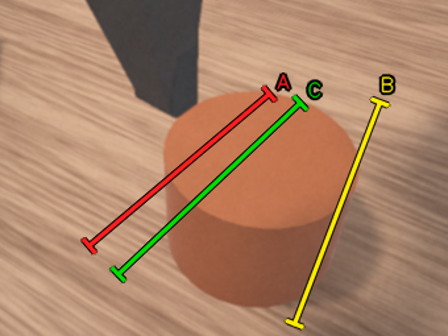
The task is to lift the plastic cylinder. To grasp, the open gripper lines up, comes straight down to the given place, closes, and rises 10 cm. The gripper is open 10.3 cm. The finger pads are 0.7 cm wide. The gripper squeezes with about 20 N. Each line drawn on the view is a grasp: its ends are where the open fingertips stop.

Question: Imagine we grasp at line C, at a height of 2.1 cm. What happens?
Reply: It's held firmly, and lifts cleanly.
